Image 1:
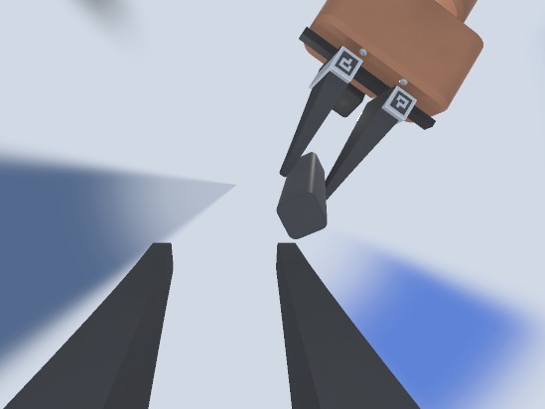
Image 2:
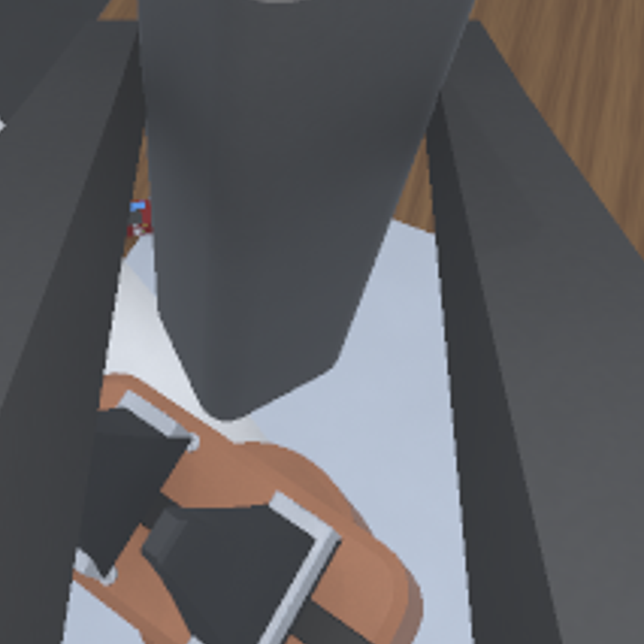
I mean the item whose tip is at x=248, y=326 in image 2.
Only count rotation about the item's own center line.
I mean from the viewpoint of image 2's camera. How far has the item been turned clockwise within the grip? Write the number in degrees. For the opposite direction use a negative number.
-28

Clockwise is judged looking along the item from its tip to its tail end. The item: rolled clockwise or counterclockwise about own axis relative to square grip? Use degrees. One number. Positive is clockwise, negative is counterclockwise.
28

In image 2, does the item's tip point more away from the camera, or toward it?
away
